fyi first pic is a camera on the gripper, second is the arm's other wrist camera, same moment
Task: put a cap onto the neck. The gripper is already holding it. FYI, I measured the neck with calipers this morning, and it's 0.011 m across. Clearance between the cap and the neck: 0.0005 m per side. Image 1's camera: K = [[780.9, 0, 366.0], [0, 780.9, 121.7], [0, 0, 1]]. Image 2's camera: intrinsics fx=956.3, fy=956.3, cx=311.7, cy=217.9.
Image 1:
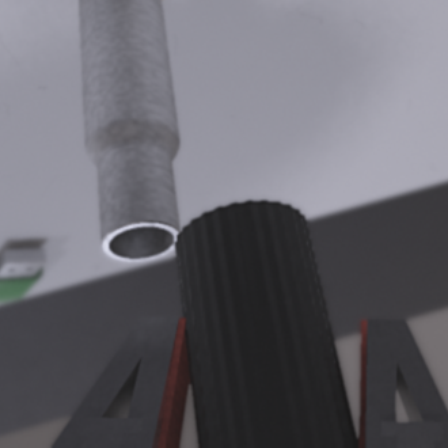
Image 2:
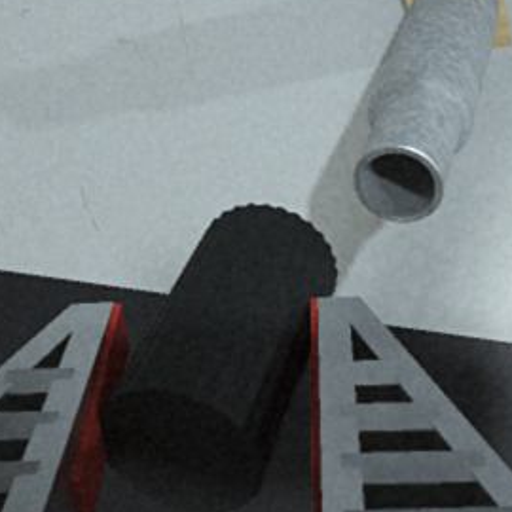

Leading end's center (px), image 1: (242, 236)
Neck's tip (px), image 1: (141, 243)
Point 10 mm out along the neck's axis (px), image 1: (147, 308)
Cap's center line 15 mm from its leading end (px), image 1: (261, 345)
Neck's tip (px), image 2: (397, 185)
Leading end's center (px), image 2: (269, 262)
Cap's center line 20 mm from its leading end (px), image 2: (215, 375)
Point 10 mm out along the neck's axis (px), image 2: (382, 233)
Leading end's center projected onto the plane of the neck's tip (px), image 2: (285, 228)
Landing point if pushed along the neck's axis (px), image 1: (234, 190)
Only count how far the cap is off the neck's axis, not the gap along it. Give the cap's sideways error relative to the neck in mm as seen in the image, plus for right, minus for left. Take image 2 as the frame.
-11 mm
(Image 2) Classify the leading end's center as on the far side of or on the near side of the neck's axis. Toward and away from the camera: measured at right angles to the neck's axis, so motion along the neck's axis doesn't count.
Far side
